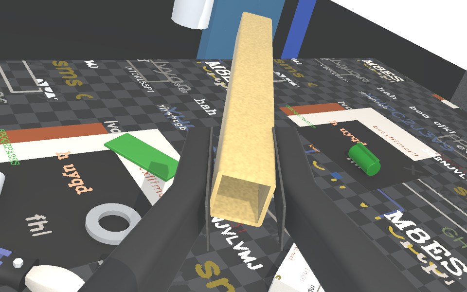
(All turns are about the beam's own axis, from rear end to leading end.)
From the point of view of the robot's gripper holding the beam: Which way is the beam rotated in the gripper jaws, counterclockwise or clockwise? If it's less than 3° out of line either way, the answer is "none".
Clockwise
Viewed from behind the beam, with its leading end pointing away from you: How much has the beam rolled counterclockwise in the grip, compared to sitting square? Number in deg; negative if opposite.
-14
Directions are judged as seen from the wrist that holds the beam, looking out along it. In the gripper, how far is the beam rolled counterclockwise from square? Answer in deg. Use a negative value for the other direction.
-14
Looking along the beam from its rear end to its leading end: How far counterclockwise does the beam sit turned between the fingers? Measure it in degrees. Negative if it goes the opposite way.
-14
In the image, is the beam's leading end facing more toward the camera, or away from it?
Away
